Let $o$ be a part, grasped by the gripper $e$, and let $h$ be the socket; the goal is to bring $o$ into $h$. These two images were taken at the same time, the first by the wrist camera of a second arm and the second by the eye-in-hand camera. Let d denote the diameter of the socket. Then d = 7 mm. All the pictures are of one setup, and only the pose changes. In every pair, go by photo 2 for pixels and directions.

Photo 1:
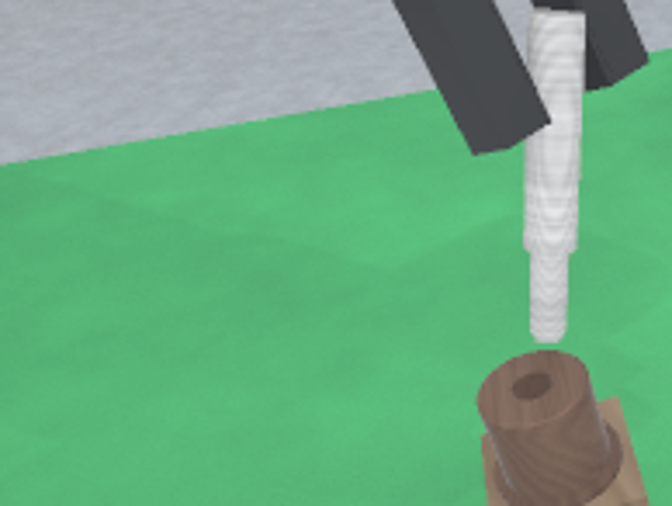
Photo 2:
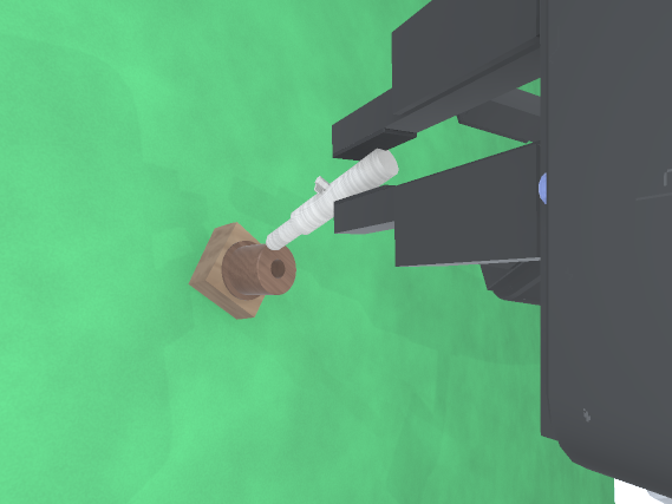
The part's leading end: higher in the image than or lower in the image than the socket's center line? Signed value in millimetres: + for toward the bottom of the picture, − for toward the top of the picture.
-9.0
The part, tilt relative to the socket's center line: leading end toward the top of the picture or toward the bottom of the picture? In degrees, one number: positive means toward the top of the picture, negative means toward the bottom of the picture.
-20.9
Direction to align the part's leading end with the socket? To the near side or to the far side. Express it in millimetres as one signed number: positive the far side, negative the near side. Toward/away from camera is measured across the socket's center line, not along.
4.1
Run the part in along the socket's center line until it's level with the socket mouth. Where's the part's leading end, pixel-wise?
(267, 244)
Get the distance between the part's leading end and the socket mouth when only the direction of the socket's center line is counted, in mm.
2.1 mm

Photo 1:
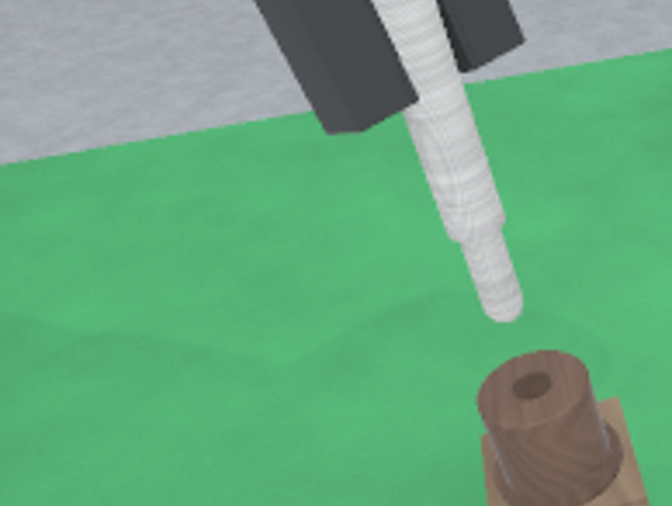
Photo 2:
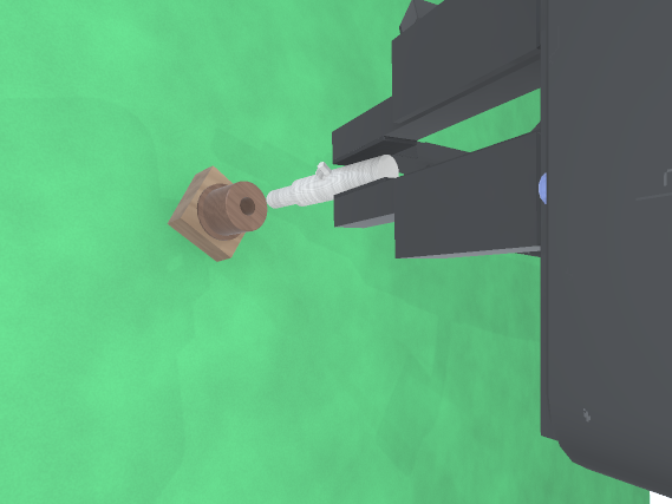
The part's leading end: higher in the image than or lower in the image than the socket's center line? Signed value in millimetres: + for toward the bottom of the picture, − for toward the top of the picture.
0.0
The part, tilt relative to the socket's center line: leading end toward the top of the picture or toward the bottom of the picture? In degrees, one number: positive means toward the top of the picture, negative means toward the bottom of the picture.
0.0
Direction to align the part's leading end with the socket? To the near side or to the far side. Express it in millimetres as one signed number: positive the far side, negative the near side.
0.0
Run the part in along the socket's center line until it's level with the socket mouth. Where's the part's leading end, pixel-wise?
(247, 206)
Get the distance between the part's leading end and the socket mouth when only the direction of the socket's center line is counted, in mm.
15.3 mm

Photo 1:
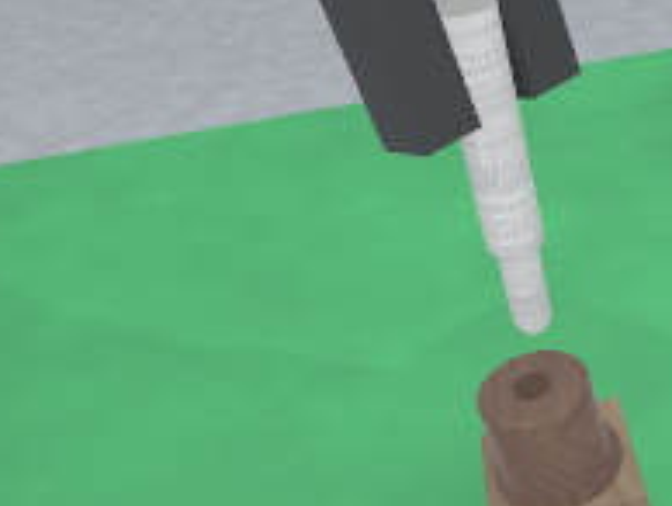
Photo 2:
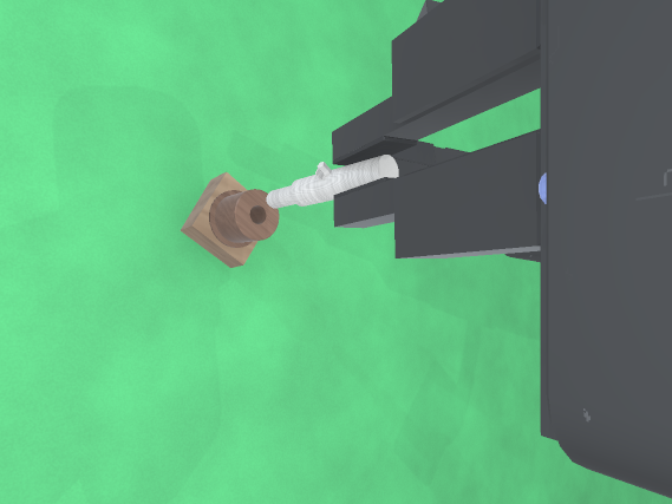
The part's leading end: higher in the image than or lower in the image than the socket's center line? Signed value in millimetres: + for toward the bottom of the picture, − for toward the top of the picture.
-4.1
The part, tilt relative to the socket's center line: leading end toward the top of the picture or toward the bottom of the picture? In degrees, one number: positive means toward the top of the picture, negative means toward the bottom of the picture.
-0.5
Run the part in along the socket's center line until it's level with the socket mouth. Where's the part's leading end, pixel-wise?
(257, 203)
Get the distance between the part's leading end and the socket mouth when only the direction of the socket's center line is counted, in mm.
10.0 mm
